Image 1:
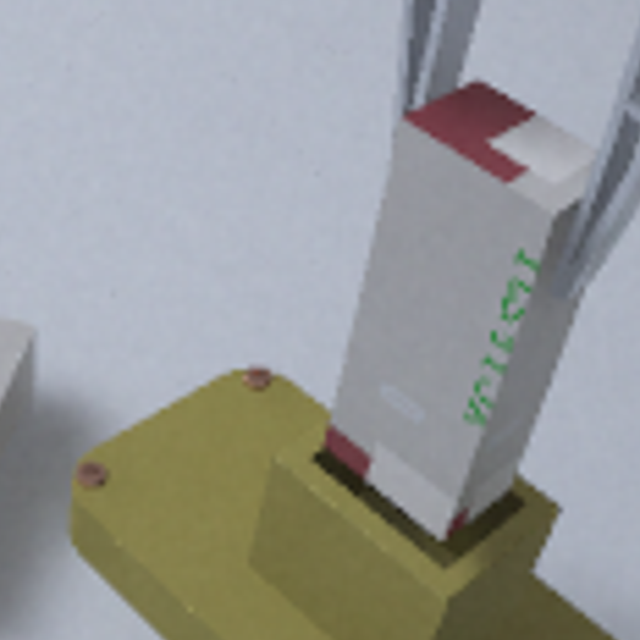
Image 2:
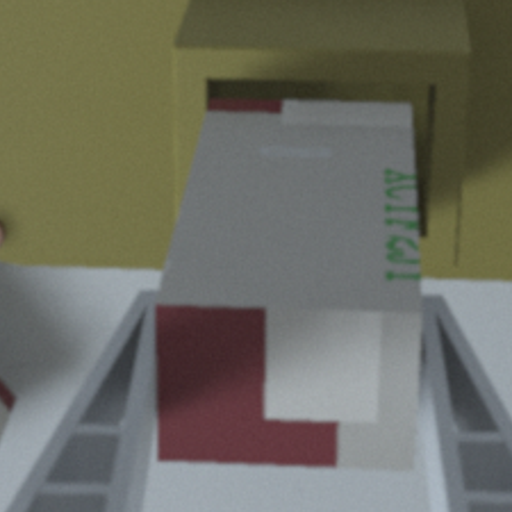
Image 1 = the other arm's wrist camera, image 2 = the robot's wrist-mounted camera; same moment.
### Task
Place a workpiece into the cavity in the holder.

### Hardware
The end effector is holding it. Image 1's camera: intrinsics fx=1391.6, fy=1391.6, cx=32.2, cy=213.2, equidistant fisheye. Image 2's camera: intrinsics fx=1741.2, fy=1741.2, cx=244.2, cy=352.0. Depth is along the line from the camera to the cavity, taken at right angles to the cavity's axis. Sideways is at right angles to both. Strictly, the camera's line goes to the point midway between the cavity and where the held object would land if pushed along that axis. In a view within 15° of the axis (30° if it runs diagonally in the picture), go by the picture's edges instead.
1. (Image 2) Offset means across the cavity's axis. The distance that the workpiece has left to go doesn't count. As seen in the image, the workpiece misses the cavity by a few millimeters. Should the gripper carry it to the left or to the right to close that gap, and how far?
To the right, 1.2 mm

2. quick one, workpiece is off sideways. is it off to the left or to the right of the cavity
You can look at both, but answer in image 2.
to the left

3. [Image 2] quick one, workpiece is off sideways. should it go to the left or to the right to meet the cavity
to the right
